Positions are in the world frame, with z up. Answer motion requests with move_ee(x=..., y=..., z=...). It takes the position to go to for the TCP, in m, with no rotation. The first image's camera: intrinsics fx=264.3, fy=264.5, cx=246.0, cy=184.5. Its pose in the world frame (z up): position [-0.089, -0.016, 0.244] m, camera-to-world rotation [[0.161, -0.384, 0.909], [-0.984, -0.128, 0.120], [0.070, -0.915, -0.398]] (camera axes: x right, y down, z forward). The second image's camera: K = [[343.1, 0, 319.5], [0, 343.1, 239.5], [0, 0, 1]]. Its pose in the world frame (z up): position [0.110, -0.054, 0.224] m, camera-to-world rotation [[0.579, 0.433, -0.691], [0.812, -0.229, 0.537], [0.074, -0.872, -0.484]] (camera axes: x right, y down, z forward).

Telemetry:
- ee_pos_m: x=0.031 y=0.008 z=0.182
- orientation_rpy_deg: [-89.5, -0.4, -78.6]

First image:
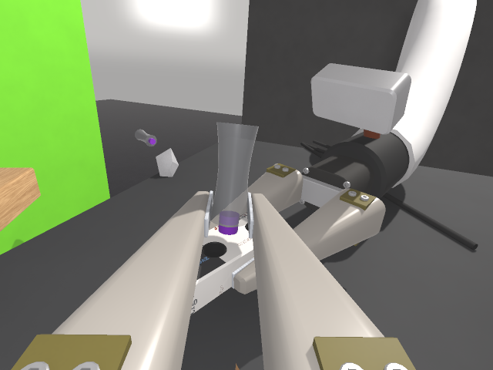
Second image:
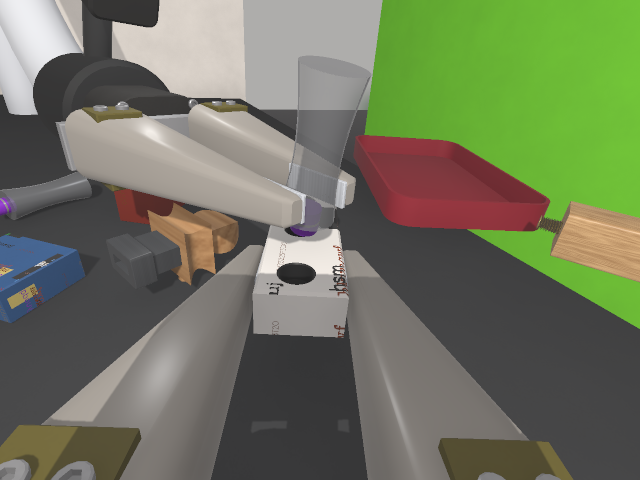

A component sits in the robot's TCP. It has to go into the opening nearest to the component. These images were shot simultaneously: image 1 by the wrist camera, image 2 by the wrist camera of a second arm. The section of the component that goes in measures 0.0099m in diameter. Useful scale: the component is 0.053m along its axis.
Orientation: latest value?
[-89.5, -0.4, -78.6]
